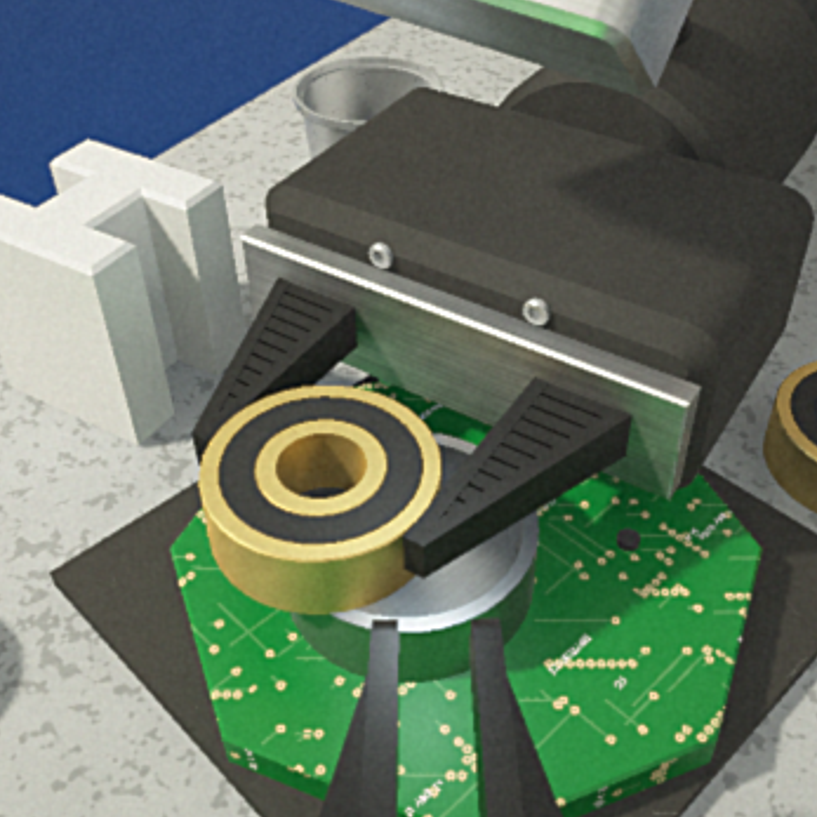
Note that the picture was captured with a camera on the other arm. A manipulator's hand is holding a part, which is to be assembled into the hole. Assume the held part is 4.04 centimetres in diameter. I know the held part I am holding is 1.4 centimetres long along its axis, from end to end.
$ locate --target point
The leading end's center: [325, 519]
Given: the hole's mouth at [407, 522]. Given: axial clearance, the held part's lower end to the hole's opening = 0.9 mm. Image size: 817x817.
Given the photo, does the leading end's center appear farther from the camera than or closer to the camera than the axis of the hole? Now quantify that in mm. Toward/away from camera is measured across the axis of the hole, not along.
2 mm farther

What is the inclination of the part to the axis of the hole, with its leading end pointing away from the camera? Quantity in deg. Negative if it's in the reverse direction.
1

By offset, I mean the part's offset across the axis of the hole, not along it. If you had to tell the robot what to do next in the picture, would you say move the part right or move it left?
I'd say move it right.

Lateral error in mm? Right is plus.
-14 mm
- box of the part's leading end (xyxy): [209, 438, 439, 613]
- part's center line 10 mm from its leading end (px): [322, 480]
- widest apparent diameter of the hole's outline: 232 px
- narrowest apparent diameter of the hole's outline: 176 px
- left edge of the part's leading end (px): [209, 526]
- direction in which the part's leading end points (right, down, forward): [-0.02, 0.75, 0.66]
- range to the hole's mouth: 18.5 cm
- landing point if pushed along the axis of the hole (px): [326, 522]
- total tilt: 2°
